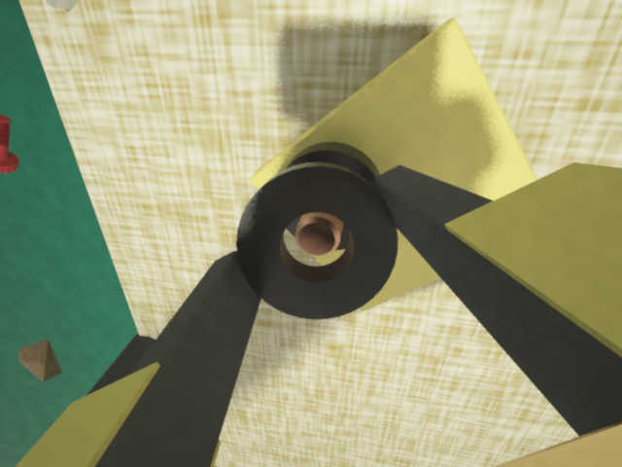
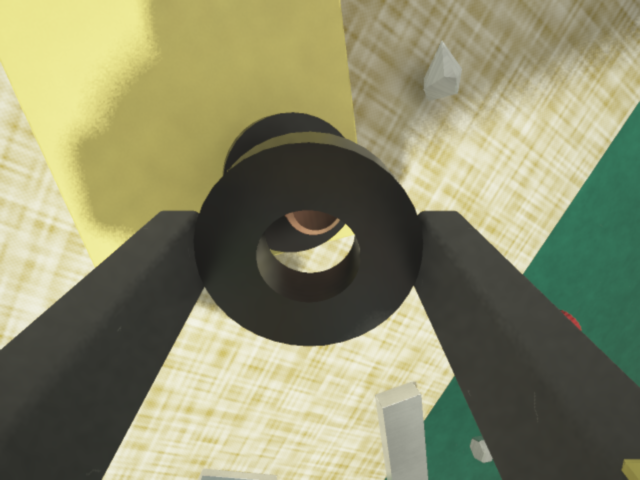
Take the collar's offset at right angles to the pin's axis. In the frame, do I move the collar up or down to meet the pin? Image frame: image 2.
up
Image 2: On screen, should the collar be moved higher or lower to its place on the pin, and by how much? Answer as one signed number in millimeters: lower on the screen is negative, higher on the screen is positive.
+6 mm
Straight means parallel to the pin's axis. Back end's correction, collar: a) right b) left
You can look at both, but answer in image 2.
a
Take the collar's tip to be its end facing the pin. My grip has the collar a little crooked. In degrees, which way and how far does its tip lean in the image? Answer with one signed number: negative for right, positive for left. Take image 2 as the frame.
-14.7°
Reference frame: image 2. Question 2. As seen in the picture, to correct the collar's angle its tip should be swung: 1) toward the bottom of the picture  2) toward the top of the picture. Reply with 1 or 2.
1
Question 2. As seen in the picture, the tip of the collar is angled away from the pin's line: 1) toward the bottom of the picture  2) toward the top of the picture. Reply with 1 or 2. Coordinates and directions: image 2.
2
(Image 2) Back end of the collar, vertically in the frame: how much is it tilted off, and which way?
6.9°, down
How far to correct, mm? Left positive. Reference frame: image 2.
-5 mm
